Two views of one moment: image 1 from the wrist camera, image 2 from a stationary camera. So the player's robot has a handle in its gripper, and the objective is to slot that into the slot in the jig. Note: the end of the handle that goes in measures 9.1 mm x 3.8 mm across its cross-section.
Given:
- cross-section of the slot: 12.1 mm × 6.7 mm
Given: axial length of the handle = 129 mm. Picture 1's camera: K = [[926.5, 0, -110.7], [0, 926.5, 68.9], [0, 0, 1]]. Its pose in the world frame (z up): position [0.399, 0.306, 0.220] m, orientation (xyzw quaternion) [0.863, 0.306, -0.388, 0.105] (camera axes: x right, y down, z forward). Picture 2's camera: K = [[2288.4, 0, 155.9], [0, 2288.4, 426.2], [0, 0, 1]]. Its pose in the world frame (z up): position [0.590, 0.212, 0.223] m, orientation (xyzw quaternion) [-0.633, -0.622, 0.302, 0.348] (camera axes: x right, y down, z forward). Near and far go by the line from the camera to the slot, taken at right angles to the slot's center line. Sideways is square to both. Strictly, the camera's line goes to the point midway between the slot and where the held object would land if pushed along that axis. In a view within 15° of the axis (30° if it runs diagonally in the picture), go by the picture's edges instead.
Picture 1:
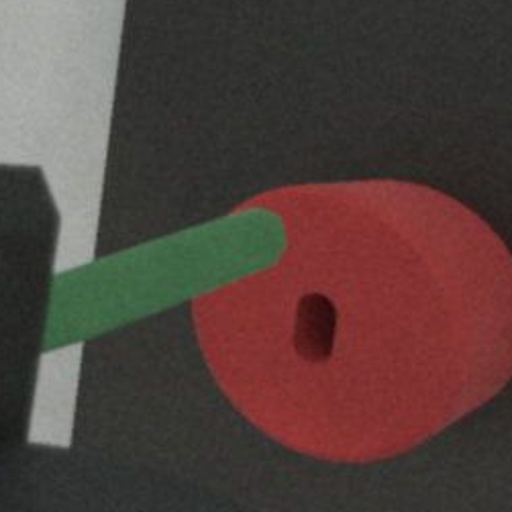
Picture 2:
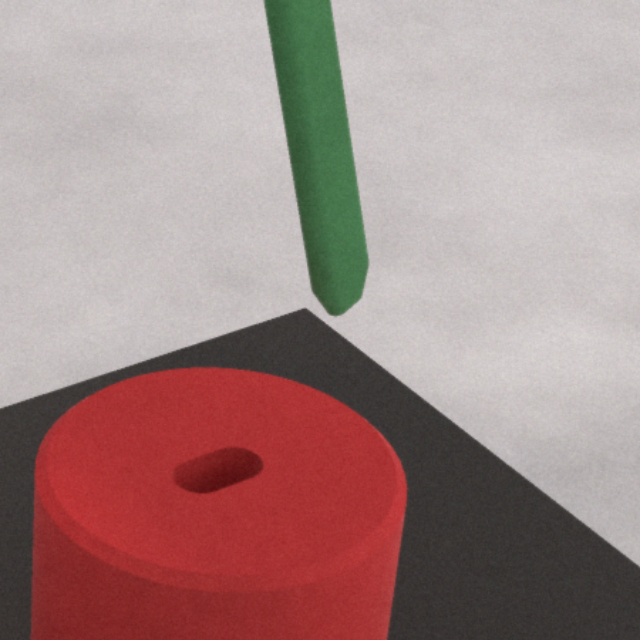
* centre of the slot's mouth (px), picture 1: [314, 328]
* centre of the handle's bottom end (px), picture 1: [277, 231]
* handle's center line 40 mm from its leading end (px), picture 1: [95, 297]
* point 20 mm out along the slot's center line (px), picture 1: [258, 345]
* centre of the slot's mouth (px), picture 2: [218, 470]
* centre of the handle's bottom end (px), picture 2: [344, 304]
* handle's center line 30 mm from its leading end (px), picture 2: [310, 82]
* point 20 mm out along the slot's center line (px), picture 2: [229, 331]
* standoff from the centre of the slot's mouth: 18.0 mm
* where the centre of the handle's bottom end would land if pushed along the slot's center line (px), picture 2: [330, 426]
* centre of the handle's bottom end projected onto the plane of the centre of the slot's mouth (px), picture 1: [325, 224]
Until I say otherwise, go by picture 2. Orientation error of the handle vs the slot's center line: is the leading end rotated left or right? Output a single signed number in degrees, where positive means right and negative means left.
13
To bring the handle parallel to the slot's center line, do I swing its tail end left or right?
right
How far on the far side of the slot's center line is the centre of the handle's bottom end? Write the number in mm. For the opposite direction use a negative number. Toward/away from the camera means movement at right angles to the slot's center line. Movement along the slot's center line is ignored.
11.5
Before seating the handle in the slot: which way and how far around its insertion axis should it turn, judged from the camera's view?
clockwise 16°
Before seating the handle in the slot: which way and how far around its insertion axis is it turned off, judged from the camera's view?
counterclockwise 16°
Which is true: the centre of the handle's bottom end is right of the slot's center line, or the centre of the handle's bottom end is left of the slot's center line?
right
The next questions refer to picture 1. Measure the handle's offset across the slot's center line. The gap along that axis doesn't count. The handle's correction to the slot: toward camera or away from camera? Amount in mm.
Away from camera, 7.8 mm.
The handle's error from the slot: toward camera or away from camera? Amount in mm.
Toward camera, 7.8 mm.
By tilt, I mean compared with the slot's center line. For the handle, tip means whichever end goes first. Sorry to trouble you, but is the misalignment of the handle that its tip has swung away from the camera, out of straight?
No
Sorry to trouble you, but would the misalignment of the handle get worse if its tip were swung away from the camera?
No
